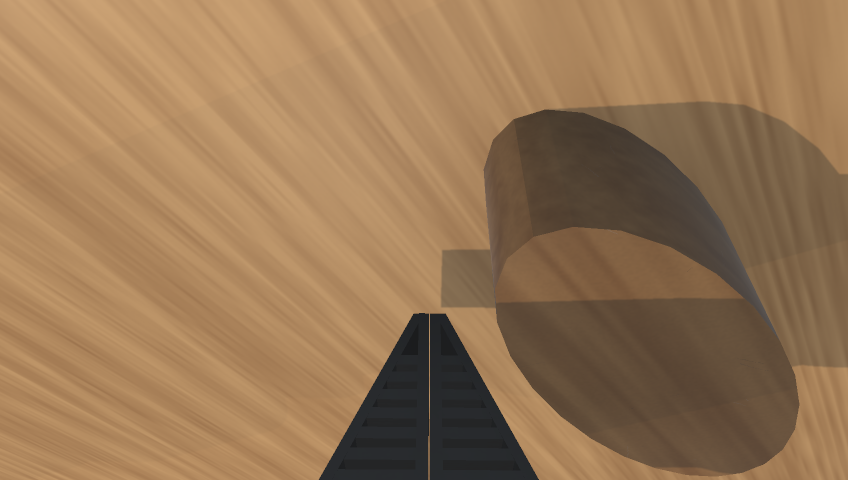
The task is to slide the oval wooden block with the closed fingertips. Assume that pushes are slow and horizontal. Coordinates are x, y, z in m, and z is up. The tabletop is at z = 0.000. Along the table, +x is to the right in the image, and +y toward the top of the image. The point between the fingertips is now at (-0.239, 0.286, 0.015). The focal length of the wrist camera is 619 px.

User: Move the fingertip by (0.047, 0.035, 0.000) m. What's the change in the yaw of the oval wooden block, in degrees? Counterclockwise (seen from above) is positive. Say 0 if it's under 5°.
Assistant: -53

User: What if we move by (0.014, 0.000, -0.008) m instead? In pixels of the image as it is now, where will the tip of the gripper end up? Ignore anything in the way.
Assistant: (490, 306)

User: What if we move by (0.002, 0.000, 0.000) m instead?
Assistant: (438, 335)

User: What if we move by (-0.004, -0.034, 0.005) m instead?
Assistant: (412, 431)

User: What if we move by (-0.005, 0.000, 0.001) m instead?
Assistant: (408, 340)
